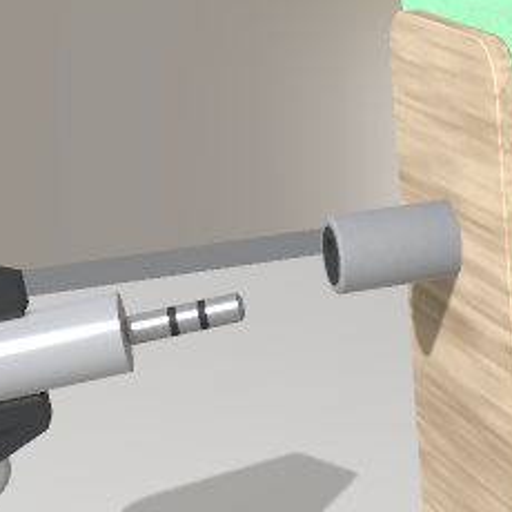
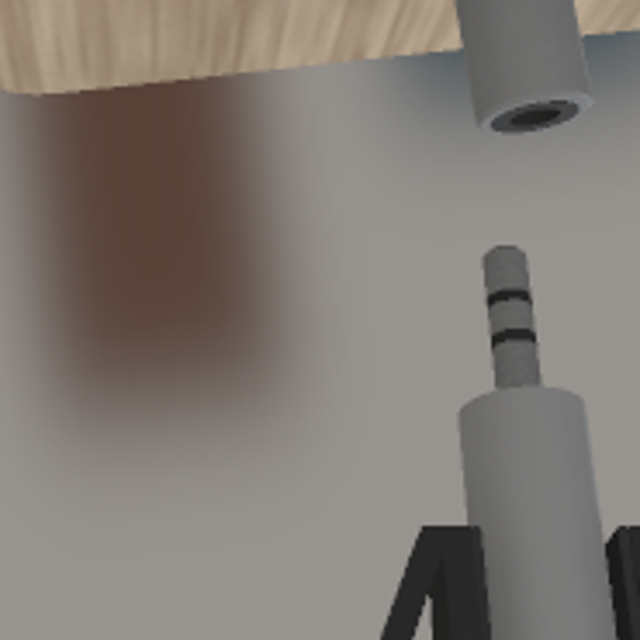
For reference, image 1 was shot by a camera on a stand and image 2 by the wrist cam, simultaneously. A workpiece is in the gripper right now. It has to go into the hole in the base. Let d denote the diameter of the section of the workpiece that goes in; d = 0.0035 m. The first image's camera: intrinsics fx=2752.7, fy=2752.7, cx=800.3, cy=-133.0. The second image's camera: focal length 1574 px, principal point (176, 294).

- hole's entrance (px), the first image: (331, 255)
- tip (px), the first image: (243, 306)
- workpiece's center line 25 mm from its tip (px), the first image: (31, 352)
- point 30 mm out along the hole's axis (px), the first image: (80, 293)
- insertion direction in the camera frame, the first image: [0.91, -0.09, 0.41]
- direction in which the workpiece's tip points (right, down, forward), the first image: [0.97, -0.19, 0.16]
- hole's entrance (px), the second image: (534, 117)
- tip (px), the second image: (503, 252)
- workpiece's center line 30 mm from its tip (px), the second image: (544, 617)
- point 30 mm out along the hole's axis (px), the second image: (601, 478)
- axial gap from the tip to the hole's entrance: 11.1 mm
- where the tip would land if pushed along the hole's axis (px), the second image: (481, 122)
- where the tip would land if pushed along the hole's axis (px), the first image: (333, 292)

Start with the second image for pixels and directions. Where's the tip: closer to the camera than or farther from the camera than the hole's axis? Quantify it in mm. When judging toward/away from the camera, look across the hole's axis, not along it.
closer, 1.3 mm

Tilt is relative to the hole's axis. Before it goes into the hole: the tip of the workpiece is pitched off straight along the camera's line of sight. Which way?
Away from the lens

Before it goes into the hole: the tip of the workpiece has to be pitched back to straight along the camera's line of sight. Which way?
Toward the lens

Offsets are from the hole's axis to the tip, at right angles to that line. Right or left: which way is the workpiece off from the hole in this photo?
It's off to the left.
